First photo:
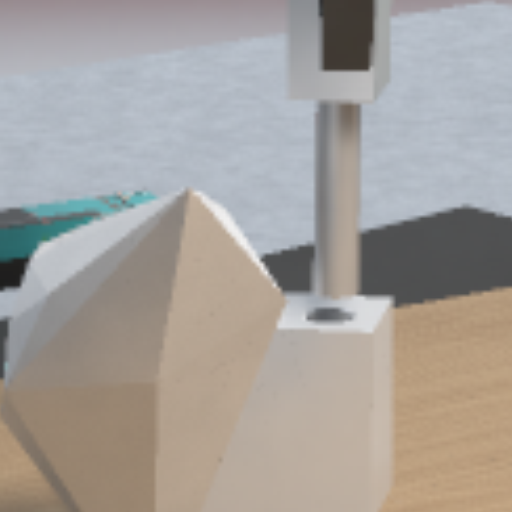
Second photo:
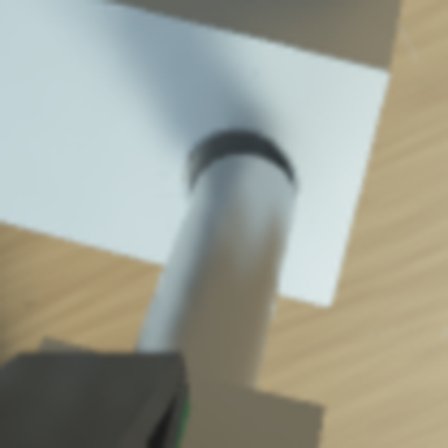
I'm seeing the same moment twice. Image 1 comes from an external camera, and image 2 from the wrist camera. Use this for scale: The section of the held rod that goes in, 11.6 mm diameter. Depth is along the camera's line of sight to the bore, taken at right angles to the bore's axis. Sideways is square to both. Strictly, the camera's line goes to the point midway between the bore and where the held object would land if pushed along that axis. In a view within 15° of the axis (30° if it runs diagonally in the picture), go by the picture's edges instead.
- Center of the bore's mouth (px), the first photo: (330, 315)
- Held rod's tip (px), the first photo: (335, 291)
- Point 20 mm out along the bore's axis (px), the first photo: (330, 239)
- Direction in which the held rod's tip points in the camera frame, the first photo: [-0.03, 0.99, 0.16]
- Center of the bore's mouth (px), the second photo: (240, 183)
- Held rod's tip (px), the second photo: (244, 203)
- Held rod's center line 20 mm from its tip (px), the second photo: (218, 288)
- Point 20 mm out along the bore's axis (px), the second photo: (211, 254)
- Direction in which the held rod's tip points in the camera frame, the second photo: [0.02, -0.31, 0.95]
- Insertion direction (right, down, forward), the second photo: [0.03, -0.26, 0.96]
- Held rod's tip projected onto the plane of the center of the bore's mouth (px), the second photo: (252, 182)
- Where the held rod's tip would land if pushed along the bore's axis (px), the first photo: (335, 314)
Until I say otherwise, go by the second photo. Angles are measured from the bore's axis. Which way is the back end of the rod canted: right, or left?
It's canted right.
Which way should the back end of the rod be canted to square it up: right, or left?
It should be canted left.
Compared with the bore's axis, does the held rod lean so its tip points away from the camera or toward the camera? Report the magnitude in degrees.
Toward, 2°
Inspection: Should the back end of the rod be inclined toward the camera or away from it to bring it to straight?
The back end should be inclined 2° toward the camera.
